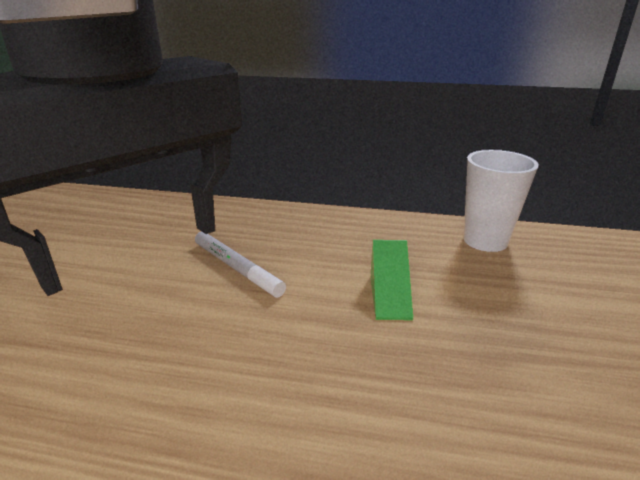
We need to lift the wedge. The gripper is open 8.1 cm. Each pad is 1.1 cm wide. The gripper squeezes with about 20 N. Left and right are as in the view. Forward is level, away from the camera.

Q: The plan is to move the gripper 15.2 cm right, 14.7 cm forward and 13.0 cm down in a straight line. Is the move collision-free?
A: No
